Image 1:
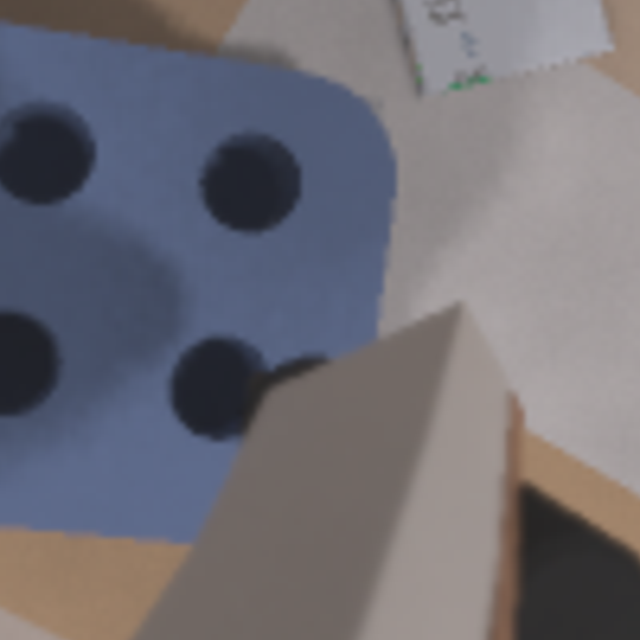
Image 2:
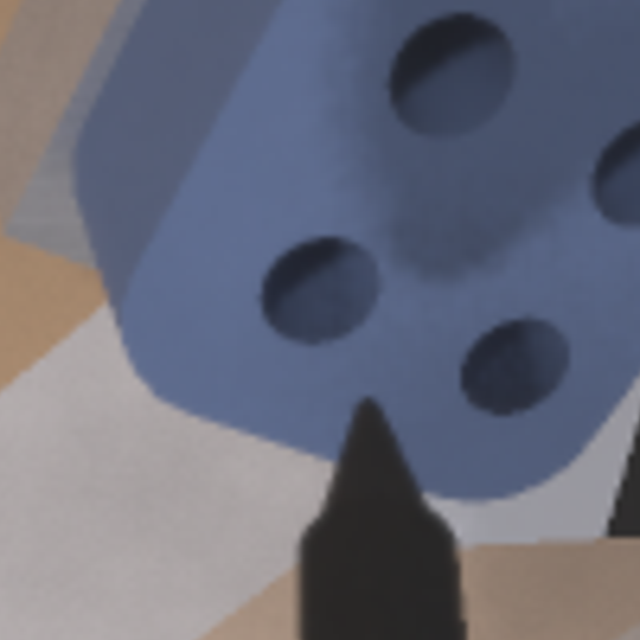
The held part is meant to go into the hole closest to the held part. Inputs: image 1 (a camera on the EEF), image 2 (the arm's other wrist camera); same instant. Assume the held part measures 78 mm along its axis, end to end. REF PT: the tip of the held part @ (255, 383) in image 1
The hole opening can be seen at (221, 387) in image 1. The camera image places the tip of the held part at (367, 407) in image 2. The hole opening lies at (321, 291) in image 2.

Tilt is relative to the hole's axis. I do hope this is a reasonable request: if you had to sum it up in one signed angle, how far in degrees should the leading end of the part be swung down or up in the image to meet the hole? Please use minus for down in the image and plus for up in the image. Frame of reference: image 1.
-10.8°

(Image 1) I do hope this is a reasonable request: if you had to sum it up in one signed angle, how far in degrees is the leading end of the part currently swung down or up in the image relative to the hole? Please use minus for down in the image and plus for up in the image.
+10.8°

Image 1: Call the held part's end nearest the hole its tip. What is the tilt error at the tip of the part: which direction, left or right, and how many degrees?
Left, 7.6°
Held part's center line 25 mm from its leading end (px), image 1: (331, 441)
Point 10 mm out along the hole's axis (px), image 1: (233, 390)
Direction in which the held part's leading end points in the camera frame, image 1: [-0.42, -0.06, 0.91]
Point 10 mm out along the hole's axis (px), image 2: (350, 355)
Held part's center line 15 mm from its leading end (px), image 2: (375, 527)
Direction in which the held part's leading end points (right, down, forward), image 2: [-0.07, -0.76, 0.64]
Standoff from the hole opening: 1.53 cm
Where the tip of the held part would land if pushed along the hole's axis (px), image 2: (322, 307)
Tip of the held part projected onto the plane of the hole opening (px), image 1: (235, 380)
